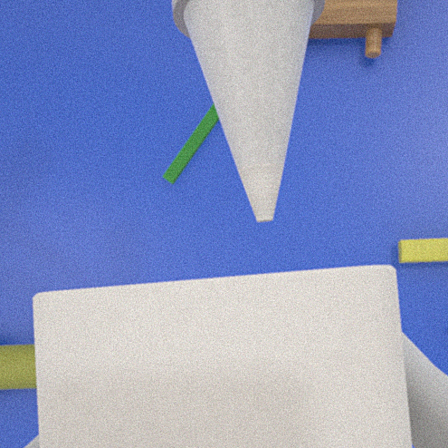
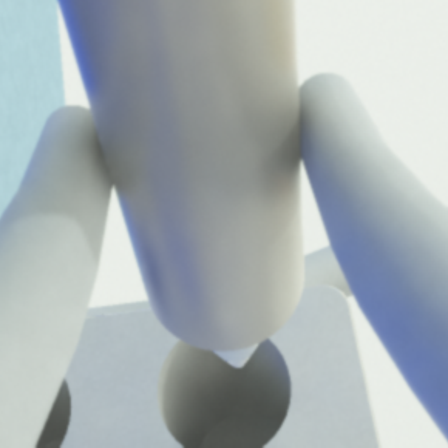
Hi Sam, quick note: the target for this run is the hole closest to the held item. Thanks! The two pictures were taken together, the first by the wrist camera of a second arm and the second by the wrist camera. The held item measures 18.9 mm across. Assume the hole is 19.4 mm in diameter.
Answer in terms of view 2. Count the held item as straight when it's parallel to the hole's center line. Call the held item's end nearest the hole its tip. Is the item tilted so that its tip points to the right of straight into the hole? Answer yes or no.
no

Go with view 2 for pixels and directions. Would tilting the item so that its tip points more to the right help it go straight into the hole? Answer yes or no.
yes

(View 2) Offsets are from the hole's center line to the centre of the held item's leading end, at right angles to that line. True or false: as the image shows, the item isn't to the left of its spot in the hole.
True

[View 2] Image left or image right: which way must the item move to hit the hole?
Image left
